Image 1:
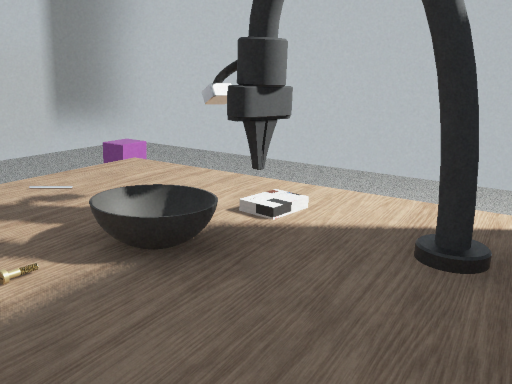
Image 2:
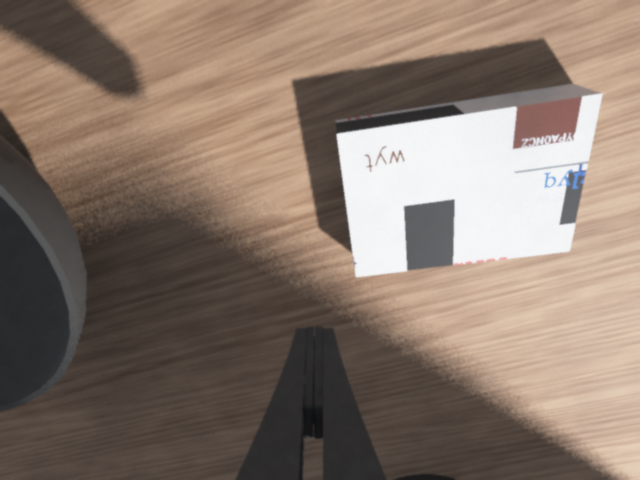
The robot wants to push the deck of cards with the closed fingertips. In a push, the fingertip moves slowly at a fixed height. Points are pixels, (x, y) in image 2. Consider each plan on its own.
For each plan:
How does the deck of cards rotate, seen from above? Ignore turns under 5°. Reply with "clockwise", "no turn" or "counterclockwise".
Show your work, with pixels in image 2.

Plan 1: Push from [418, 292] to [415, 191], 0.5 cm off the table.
Center of mass: [456, 187]
Looking along the push, its line passes 1.7 cm left of the center of mass.
Pushing on the left turns it clockwise.
Answer: clockwise

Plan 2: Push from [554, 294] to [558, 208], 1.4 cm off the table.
Center of mass: [456, 187]
Looking along the push, its line passes 4.2 cm right of the center of mass.
Pushing on the right turns it counterclockwise.
Answer: counterclockwise

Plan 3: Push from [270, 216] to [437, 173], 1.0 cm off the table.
Center of mass: [456, 187]
Looking along the push, its line passes 0.9 cm left of the center of mass.
Pushing on the left turns it clockwise.
Answer: clockwise
